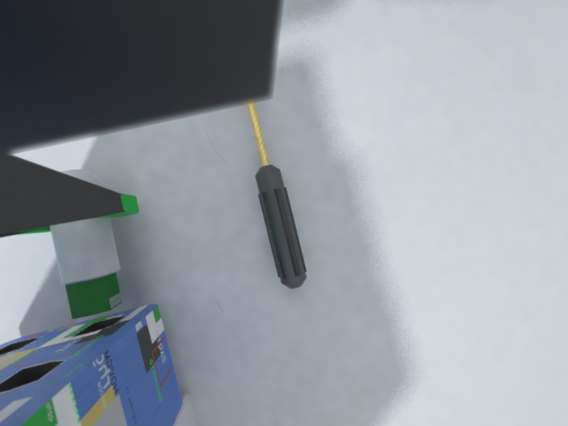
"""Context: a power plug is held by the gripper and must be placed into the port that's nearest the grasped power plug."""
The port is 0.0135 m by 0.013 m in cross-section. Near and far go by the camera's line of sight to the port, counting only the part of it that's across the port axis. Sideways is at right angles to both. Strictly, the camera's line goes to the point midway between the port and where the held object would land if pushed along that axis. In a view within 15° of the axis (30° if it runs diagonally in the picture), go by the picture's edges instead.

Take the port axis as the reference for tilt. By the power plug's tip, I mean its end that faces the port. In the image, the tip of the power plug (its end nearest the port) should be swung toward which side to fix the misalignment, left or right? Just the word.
right
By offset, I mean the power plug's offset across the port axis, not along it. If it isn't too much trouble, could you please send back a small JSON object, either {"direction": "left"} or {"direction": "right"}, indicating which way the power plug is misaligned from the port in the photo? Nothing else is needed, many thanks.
{"direction": "right"}
